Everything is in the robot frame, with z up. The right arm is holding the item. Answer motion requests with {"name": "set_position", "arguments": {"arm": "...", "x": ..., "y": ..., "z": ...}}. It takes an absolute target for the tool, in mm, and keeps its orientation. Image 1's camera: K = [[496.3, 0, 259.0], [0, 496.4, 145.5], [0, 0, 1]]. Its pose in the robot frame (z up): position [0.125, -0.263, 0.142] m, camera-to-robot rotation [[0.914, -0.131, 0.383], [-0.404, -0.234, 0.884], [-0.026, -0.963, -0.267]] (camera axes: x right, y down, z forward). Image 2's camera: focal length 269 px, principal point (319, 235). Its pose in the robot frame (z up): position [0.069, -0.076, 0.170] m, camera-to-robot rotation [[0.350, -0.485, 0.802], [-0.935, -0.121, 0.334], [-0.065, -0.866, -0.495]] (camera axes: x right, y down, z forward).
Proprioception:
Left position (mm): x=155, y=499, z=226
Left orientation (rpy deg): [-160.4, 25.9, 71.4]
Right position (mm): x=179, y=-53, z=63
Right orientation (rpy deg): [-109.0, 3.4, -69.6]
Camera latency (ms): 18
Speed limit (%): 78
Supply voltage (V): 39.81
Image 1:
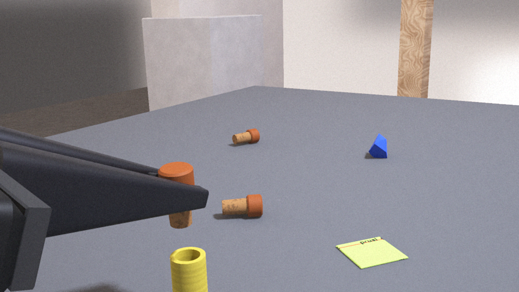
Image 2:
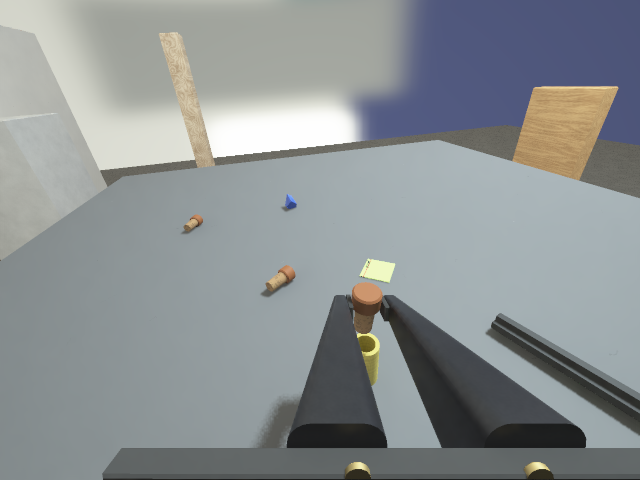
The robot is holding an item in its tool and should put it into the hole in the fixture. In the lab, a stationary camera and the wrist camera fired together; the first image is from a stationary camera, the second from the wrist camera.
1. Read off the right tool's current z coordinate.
63
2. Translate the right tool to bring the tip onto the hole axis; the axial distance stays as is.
{"name": "set_position", "arguments": {"arm": "right", "x": 181, "y": -55, "z": 63}}
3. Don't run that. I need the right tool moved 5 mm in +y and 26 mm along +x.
{"name": "set_position", "arguments": {"arm": "right", "x": 205, "y": -48, "z": 63}}
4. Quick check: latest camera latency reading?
18 ms
